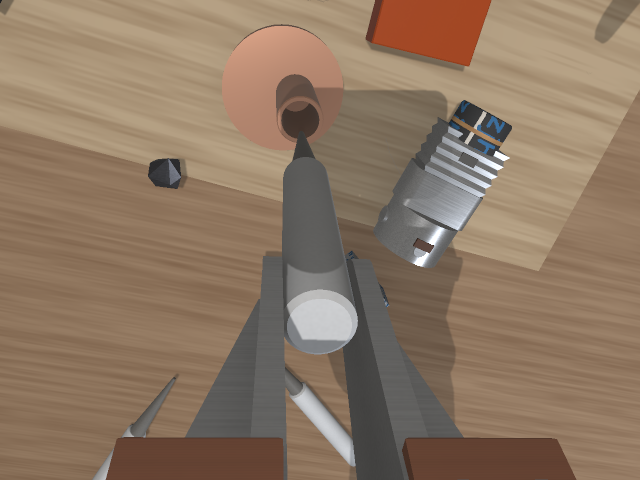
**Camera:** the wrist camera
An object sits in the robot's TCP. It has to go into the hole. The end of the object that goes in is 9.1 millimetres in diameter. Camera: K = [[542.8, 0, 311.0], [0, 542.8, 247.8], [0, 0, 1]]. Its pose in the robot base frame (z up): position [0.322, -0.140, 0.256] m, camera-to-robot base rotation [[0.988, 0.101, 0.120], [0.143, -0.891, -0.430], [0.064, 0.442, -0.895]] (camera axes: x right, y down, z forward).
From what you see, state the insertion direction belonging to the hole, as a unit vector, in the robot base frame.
[0.00, 0.00, -1.00]

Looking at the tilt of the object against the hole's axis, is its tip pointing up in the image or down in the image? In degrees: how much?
0°

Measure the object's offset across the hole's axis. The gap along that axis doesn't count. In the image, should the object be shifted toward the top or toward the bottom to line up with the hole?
Toward the top

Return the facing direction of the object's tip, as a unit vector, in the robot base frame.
[0.02, 0.00, -1.00]

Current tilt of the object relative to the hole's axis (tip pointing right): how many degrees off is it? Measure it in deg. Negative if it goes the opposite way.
+1
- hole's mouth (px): (300, 120)
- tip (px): (301, 133)
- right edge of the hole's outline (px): (319, 119)
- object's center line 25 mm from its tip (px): (303, 154)
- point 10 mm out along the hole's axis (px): (301, 126)
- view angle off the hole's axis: 13°

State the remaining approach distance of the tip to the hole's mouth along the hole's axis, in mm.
Unclear when looking along the axis: about 6 to 27 mm. A look from the side would settle it.
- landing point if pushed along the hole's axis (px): (300, 126)
